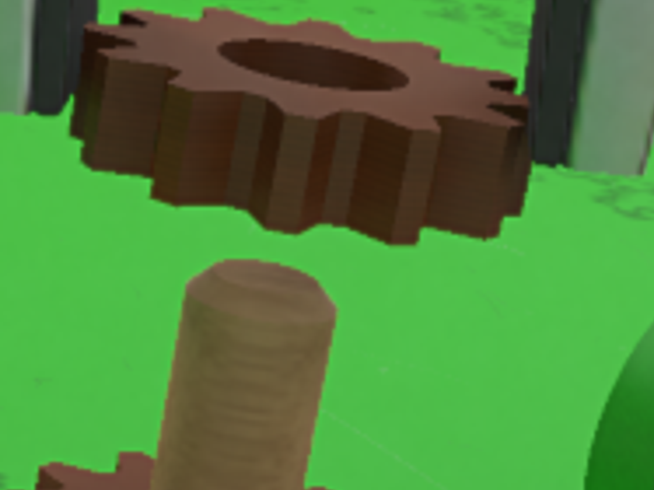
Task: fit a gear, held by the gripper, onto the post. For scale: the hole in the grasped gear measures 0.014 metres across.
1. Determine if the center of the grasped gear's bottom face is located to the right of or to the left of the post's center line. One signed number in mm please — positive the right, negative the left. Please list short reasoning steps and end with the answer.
Bottom at (293, 173), post at (265, 275)
Gap along the axis ≈ 7.8 mm
Pushed straight on, it lands at (274, 274)
Its miss has a component of 8.1 px to the right
Scale that way ≈ 13.6 px/mm
Offset = 8.1 / 13.6 = 0.6 mm
Final answer: 0.6
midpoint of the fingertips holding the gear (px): (300, 109)
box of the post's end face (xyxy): [212, 258, 319, 293]
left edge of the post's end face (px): (212, 266)
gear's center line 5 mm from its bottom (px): (305, 107)
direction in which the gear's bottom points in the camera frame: [-0.14, 0.93, 0.34]
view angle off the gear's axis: 76°
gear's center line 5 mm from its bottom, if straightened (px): (305, 107)
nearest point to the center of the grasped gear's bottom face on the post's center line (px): (284, 174)
